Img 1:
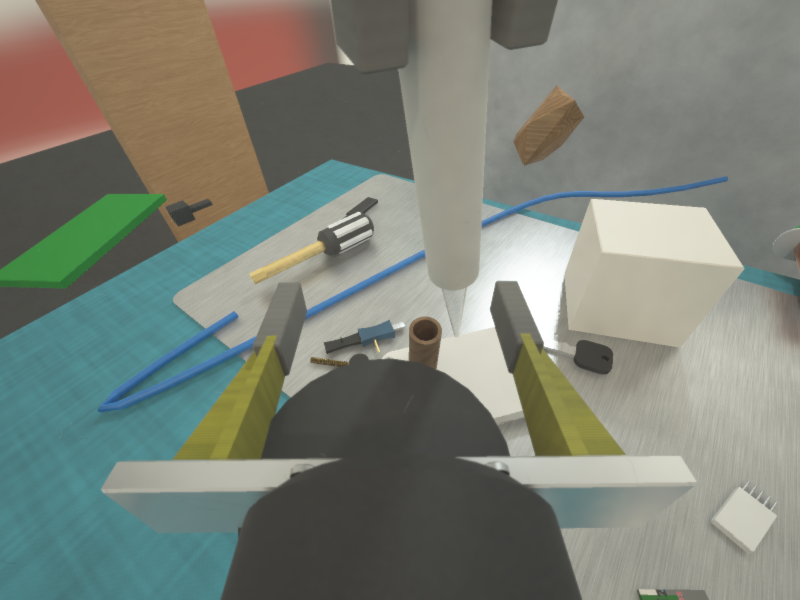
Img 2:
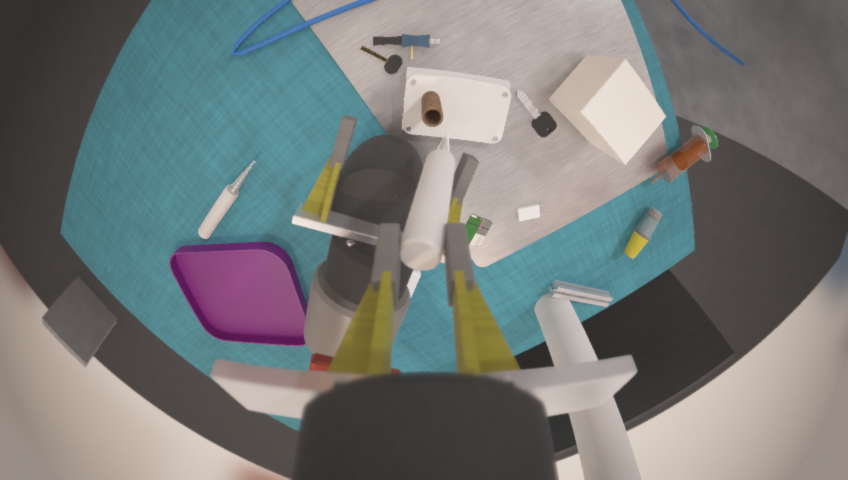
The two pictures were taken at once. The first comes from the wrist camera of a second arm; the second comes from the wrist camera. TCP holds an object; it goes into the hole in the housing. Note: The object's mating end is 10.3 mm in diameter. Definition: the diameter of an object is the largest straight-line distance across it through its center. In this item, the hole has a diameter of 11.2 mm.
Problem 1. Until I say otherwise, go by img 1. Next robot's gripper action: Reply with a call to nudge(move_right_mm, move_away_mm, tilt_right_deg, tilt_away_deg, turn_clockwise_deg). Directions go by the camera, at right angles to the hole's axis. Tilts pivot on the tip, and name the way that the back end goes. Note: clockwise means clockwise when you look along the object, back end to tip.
nudge(-13.5, 3.5, 7, 5, 0)
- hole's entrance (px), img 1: [425, 330]
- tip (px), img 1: [456, 335]
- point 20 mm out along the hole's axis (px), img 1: [427, 302]
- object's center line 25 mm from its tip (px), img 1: [454, 302]
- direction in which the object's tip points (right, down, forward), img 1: [0.16, 0.56, 0.82]
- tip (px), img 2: [447, 133]
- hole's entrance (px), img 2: [432, 117]
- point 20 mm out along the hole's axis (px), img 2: [433, 127]
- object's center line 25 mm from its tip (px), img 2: [443, 148]
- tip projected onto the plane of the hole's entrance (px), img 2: [446, 130]
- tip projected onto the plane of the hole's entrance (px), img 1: [455, 341]
